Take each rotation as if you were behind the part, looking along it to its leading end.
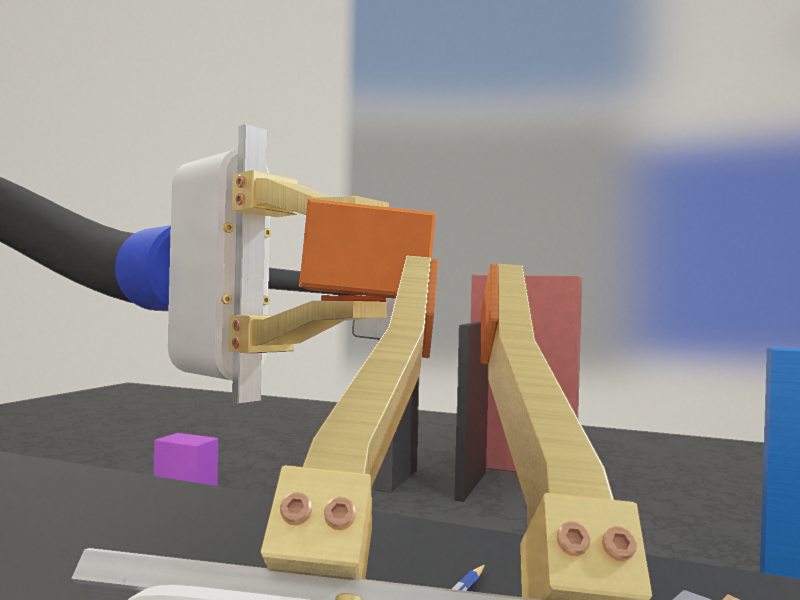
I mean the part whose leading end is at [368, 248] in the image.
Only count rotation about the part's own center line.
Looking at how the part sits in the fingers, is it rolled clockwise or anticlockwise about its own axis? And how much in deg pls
anticlockwise, 4°
